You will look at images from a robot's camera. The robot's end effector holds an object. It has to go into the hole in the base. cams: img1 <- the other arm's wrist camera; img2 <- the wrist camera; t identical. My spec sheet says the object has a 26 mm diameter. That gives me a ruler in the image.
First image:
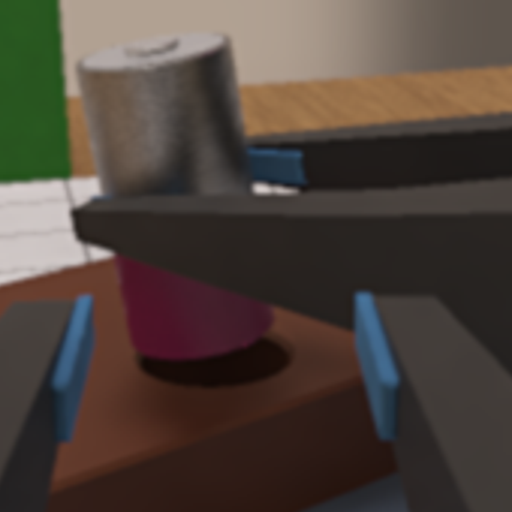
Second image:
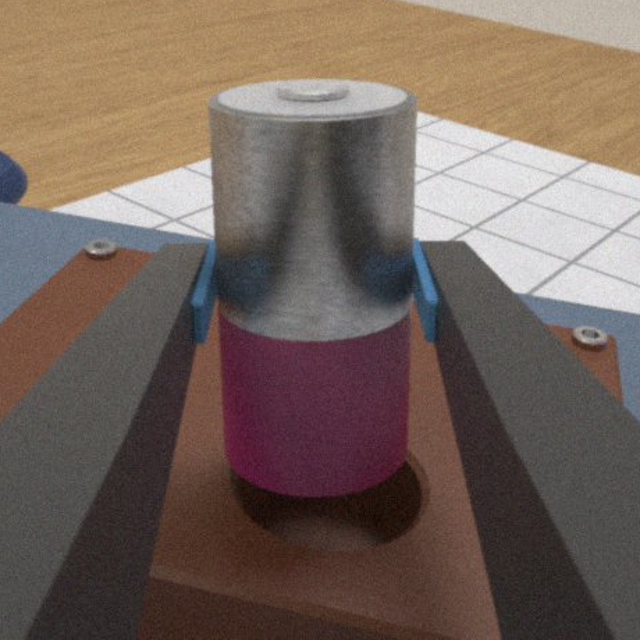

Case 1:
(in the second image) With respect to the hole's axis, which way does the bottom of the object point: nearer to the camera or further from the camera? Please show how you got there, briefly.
If it were straight, the object would be seen about 53° from end-on
It's seen about 58° from end-on
Its top leans 58 - 53 = 5° further from the camera, so its bottom points nearer to the camera
So: Nearer

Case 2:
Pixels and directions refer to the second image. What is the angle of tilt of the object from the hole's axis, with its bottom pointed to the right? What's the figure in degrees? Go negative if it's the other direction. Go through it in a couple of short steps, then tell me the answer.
Bottom at [316, 444]
50 mm back along its center line: [312, 95]
If it were straight, that would be at [349, 106]
The difference has a component of 38.9 px to the left
At about 8.19 px/mm, that's 38.9 / 8.19 = 4.7 mm
Its top leans asin(4.7 / 50) = 5° that way, so its bottom points to the right
So: 5

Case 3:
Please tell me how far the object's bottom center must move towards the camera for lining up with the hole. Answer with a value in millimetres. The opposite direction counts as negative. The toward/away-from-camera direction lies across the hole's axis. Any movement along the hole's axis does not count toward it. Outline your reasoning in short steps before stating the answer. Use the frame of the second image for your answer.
The second image: bottom at [316, 444], hole at [330, 478]
The first image: bottom at [202, 329], hole at [215, 354]
Let g be the gap along the axis, d the offset away from the second image's camera, and s the offset to the right in the second image
s ≈ -2.5 mm
In the second image it looks 4.4 mm out along the axis: 0.78 g + 0.63 d + 0.01 s = 4.4
In the first image it looks -2.0 mm across the axis (right is positive): -0.69 d + 0.72 s = -2.0
Solving: g = 5.4 mm, d = 0.3 mm
So: 0.3
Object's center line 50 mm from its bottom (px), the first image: [152, 50]
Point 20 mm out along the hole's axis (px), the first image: [211, 248]
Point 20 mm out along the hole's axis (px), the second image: [343, 361]
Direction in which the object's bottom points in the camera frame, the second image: [0.01, 0.94, 0.33]
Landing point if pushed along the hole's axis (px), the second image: [313, 475]
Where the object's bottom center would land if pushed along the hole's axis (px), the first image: [203, 357]

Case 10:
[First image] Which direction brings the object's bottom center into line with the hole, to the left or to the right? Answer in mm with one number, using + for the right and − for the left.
2.0
